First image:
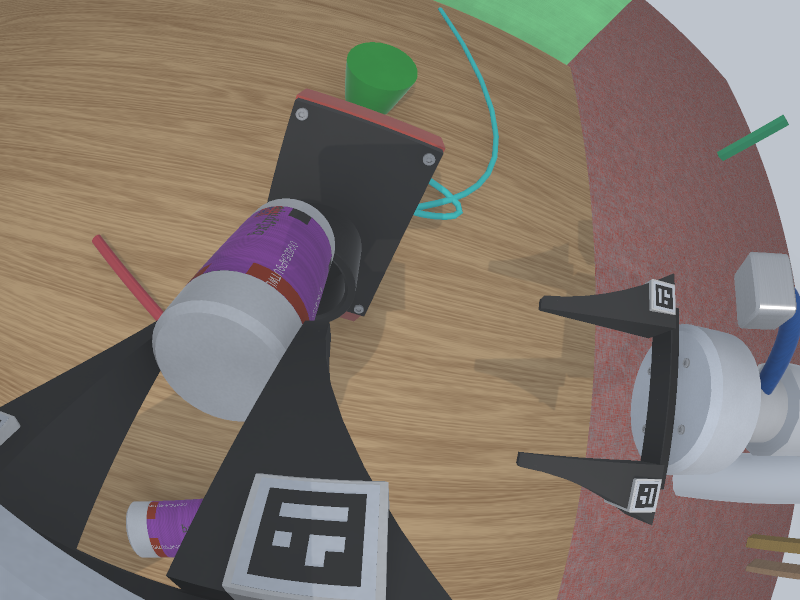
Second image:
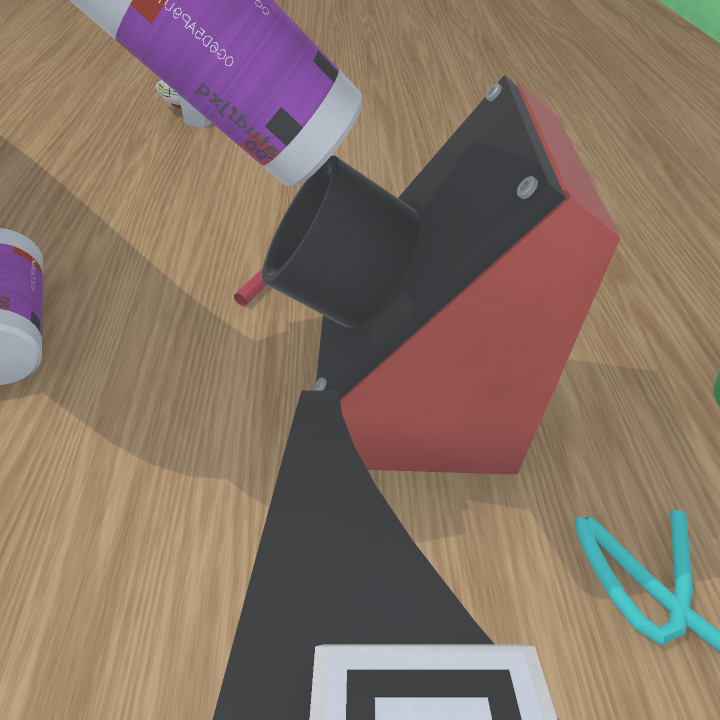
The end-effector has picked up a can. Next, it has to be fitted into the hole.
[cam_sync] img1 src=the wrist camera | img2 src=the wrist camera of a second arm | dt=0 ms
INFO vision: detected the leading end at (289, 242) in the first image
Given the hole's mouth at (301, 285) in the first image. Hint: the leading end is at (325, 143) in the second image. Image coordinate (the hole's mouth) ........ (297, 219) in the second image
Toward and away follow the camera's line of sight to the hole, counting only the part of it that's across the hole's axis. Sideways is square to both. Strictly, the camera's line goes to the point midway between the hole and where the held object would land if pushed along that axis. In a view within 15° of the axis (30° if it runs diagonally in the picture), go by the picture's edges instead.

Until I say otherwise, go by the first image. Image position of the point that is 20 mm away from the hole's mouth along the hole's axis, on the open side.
(292, 313)

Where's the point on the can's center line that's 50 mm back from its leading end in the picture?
(254, 302)

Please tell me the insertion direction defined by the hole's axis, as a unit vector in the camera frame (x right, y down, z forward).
[0.00, -0.64, 0.76]

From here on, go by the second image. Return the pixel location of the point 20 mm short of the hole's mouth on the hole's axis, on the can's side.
(248, 190)

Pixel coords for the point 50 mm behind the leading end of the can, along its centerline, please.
(204, 29)

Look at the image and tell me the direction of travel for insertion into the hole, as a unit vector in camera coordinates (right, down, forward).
[0.81, 0.41, 0.41]

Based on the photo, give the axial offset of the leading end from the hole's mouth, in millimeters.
5.2 mm

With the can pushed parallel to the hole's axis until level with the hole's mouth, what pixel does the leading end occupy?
(338, 151)

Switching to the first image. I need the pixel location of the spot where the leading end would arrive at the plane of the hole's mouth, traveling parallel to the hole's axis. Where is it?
(292, 235)

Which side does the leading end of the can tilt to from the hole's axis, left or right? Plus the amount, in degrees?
right, 2.8°

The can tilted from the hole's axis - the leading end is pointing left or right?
right

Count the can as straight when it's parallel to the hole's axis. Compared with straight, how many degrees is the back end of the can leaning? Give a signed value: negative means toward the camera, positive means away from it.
-8.5°

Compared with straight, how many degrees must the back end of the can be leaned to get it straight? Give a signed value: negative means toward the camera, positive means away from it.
+8.5°

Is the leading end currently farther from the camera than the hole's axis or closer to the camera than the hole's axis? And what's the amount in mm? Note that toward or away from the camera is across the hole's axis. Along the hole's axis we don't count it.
closer, 25.4 mm
